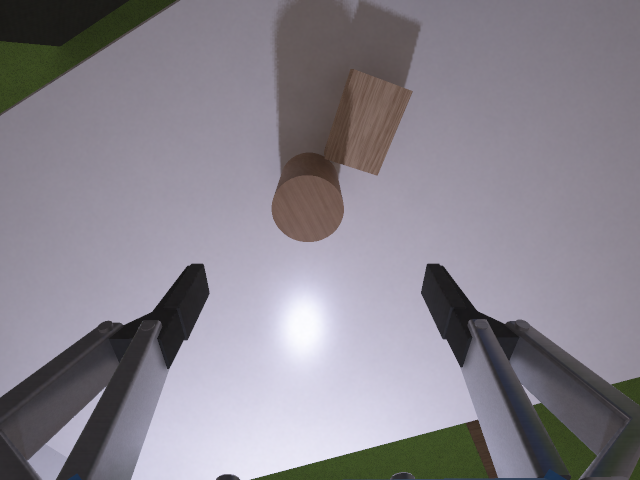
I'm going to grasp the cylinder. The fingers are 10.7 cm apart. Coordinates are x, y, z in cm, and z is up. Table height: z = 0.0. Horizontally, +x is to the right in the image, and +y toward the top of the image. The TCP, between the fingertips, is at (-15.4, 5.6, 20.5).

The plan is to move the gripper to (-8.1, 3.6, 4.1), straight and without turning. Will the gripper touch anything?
Yes
